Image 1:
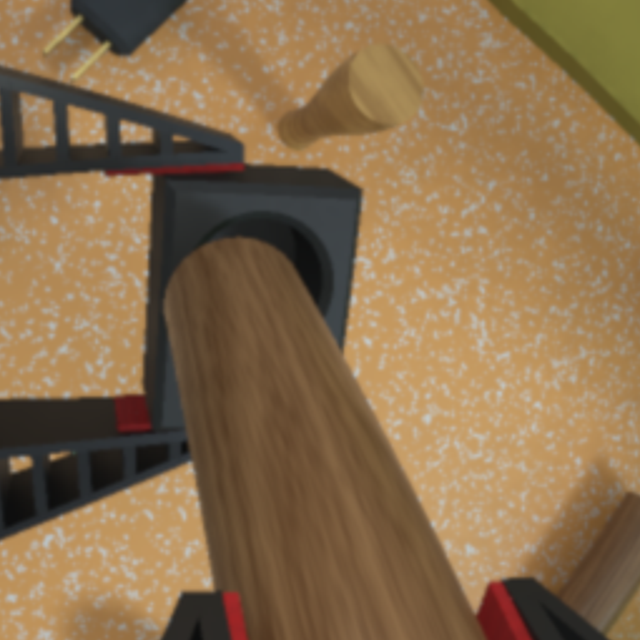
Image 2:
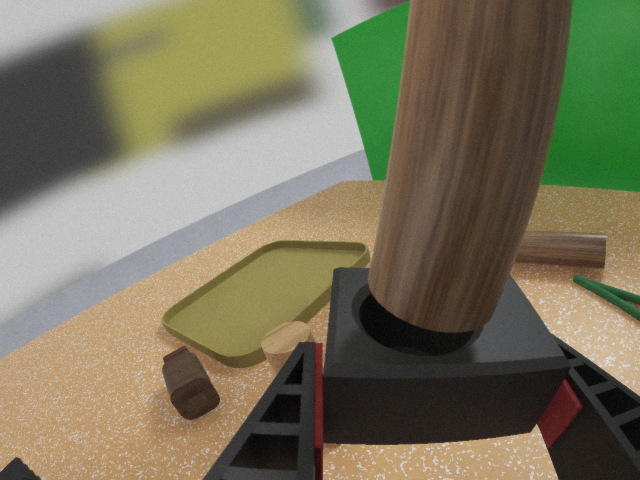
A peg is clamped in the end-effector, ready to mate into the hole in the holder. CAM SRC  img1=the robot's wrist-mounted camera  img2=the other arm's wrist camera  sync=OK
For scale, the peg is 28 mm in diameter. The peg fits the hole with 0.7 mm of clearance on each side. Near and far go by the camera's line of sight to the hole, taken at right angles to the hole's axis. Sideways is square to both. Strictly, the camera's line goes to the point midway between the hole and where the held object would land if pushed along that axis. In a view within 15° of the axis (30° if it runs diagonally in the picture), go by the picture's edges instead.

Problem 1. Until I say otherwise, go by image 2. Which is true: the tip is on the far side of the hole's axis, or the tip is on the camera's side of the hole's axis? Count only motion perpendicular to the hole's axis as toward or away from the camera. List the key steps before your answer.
Image 2: tip at x=432, y=288, hole at x=418, y=309
Image 1: tip at x=234, y=303, hole at x=259, y=287
Let g be the gap along the axis, d the offset away from image 2's camera, and s the offset to the right in image 2
s ≈ 2.3 mm
In image 2 it looks 4.8 mm out along the axis: 0.82 g + 0.58 d - 0.01 s = 4.8
In image 1 it looks -6.0 mm across the axis (right is positive): 0.57 d - 0.82 s = -6.0
Solving: g = 11.0 mm, d = -7.2 mm
Answer: Camera's side
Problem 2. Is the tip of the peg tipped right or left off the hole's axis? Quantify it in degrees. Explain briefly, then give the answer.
Tip at x=432, y=288
50 mm back along its center line: x=487, y=38
If it were straight, that would be at x=459, y=34
The difference has a component of 28.2 px right
At about 5.73 px/mm, that's 28.2 / 5.73 = 4.9 mm
Its tail end leans asin(4.9 / 50) = 6° that way, so its tip points left
Answer: Left, 6°
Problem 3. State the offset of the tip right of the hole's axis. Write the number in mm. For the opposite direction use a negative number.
2.3
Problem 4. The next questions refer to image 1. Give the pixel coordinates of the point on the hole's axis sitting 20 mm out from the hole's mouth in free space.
x=281, y=319
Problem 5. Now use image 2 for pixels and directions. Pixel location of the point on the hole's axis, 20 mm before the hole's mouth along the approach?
x=431, y=234
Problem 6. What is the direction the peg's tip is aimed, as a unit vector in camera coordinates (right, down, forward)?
[-0.09, 0.89, 0.45]
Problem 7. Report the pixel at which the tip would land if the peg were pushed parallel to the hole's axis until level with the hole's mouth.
x=424, y=328
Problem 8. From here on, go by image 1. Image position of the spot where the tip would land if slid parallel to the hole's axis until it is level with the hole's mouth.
x=224, y=287
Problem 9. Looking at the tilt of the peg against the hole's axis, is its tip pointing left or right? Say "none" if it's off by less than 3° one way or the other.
none
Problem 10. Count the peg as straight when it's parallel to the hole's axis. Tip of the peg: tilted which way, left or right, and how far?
2° to the right
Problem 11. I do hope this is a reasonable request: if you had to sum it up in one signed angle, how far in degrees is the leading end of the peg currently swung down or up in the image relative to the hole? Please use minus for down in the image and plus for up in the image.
+5°
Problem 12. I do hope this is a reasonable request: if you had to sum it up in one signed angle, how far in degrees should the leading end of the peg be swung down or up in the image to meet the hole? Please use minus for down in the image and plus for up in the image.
-5°
